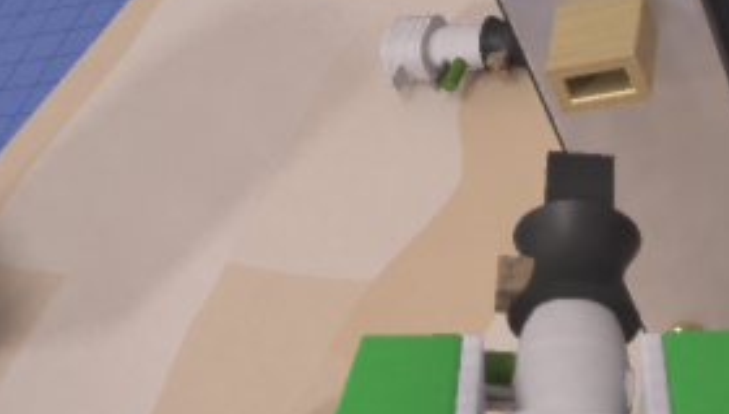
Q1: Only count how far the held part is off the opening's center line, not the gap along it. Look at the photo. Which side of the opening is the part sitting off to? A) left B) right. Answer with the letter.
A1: A

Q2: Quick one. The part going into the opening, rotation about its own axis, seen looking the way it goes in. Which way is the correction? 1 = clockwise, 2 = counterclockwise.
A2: 2

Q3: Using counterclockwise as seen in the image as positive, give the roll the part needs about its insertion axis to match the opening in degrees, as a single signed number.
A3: 23

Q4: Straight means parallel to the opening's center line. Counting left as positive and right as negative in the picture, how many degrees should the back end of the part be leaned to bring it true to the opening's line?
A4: 4°

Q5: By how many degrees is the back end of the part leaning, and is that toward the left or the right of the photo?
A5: 4°, toward the right.

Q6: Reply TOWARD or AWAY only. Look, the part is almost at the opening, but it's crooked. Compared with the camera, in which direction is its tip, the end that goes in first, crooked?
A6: TOWARD

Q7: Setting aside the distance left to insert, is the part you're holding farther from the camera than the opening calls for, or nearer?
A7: Nearer

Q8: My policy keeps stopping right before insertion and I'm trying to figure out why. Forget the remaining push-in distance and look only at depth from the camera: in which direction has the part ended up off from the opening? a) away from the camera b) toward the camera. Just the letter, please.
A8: b
